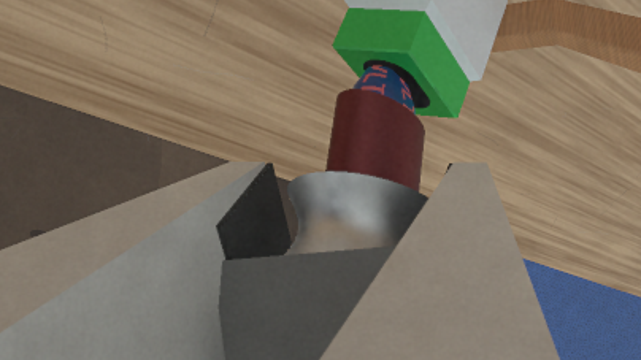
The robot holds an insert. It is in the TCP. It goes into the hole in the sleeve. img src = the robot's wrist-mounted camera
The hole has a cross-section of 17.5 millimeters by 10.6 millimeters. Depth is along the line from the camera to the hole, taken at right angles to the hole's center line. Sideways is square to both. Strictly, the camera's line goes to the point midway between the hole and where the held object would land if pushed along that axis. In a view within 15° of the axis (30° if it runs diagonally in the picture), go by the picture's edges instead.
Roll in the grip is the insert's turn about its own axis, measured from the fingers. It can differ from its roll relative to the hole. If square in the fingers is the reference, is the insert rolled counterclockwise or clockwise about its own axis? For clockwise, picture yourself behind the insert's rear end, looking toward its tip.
counterclockwise
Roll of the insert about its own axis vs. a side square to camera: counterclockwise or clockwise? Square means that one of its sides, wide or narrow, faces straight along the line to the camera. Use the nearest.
counterclockwise
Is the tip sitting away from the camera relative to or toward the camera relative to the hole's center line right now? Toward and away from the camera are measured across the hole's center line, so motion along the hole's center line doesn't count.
toward
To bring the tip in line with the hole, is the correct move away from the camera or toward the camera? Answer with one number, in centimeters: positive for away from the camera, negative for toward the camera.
0.3
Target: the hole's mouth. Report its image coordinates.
[397, 85]
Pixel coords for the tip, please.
[387, 79]
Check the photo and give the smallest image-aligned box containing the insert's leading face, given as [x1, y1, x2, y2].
[365, 65, 408, 93]
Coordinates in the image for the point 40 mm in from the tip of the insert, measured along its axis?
[362, 278]
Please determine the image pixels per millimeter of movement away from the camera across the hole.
2.2
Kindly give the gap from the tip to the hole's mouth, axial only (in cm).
0.1 cm
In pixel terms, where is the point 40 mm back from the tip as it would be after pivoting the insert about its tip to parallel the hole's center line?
[312, 271]
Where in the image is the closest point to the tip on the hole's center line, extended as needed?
[395, 90]
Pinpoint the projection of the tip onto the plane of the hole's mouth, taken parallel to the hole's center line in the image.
[389, 74]
